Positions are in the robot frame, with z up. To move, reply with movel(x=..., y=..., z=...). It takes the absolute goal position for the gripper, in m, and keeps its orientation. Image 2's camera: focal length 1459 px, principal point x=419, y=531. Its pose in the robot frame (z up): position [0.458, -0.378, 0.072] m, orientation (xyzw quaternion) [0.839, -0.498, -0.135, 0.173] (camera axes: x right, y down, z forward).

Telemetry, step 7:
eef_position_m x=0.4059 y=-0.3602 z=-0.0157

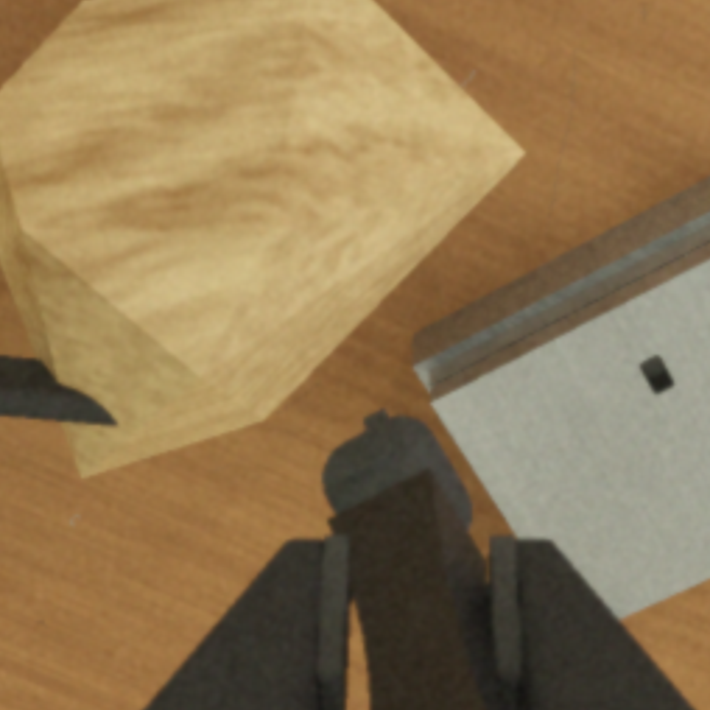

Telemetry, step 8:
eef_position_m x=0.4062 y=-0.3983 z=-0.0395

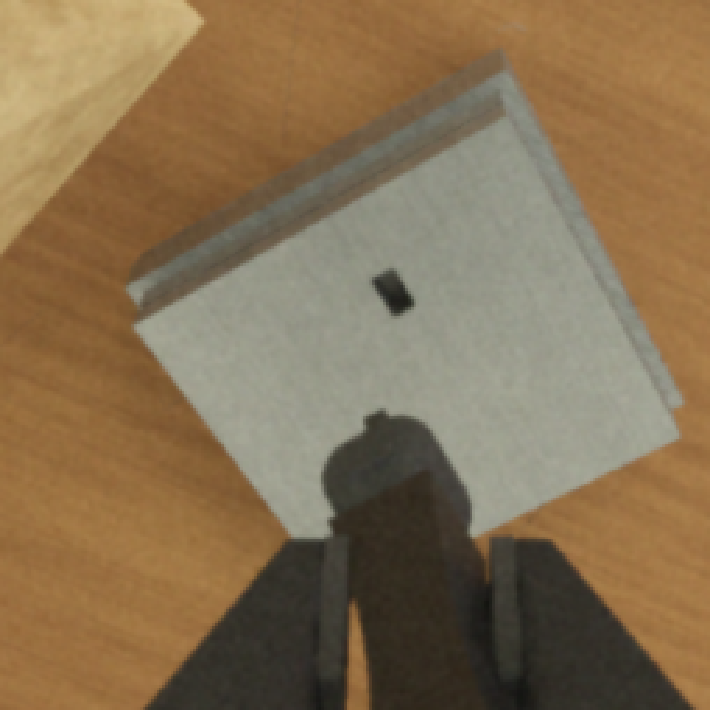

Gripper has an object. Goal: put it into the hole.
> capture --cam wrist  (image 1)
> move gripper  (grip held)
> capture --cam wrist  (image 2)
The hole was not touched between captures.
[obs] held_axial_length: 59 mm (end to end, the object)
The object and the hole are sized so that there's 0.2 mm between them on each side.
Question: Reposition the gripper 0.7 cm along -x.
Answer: movel(x=0.3992, y=-0.3983, z=-0.0395)
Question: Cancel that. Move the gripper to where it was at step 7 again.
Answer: movel(x=0.4059, y=-0.3602, z=-0.0157)
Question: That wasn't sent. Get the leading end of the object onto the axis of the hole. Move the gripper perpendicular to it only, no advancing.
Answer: movel(x=0.4083, y=-0.3988, z=-0.0394)
